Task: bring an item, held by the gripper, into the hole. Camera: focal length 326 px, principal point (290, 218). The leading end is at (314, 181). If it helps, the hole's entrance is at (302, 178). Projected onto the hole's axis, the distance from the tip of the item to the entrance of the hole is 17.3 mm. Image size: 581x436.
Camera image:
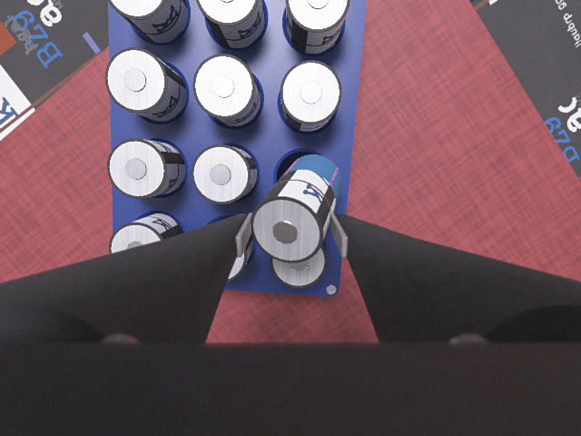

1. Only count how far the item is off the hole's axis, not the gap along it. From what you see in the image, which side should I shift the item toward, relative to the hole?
The left
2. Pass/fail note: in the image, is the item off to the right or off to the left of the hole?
Off to the right
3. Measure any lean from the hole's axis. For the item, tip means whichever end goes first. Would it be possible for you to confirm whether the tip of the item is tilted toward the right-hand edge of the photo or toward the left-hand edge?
It is tilted toward the right-hand edge.
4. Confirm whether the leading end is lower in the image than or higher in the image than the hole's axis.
Lower
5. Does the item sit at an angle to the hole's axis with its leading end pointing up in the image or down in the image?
Up
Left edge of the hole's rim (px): (276, 178)
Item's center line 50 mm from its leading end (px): (292, 220)
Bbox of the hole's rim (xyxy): [276, 151, 328, 204]
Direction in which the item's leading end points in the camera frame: [0.26, -0.45, 0.85]
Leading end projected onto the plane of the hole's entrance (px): (312, 180)
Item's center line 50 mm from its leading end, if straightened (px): (322, 187)
